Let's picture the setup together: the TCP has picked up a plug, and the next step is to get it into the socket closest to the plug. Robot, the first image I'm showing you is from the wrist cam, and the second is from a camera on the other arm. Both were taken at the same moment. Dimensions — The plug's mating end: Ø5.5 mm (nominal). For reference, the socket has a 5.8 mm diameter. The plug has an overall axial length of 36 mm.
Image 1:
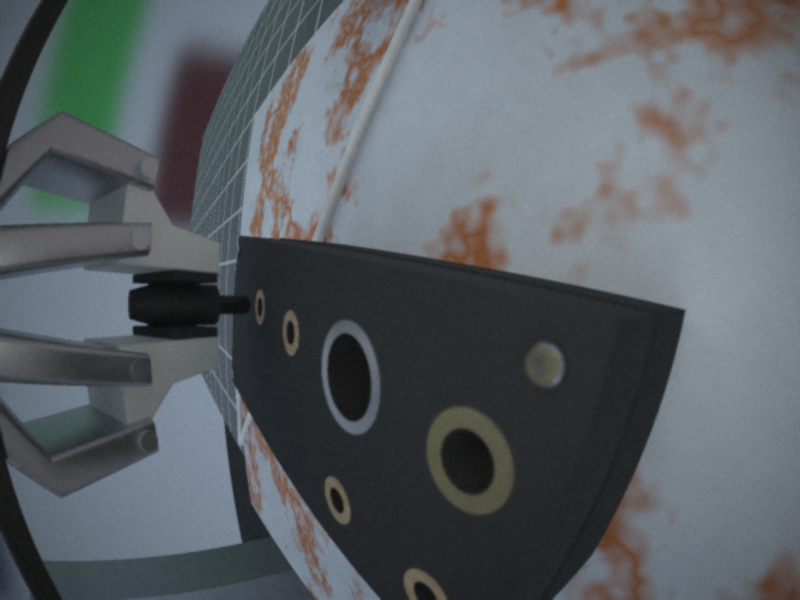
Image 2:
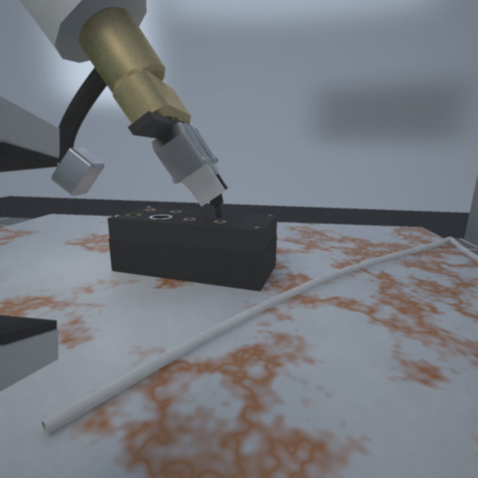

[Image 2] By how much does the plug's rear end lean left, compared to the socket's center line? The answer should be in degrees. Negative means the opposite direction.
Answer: 10.9

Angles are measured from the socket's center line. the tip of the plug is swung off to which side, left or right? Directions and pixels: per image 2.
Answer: right

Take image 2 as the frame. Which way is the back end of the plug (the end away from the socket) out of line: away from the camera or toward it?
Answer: Away from the camera

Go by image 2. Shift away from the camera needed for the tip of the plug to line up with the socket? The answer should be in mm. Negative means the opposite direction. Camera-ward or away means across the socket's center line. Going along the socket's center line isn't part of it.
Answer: 0.5

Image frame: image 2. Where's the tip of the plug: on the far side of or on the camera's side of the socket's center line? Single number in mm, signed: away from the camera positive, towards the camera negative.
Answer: -0.5
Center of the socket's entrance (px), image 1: (259, 307)
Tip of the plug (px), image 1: (248, 304)
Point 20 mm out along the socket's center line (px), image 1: (194, 306)
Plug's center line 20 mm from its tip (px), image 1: (184, 304)
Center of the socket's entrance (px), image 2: (220, 221)
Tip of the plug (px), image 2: (219, 217)
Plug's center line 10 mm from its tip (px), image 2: (217, 205)
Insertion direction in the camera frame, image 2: [-0.01, 0.96, 0.26]
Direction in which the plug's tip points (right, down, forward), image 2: [0.18, 0.96, 0.24]
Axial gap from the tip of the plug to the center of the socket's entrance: 3.8 mm
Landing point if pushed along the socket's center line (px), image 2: (219, 221)
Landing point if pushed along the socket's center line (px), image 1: (260, 305)

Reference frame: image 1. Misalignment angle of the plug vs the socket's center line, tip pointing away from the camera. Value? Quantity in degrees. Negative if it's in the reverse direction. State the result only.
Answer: 11.1

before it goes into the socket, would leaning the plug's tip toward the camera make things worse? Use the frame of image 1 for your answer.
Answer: no
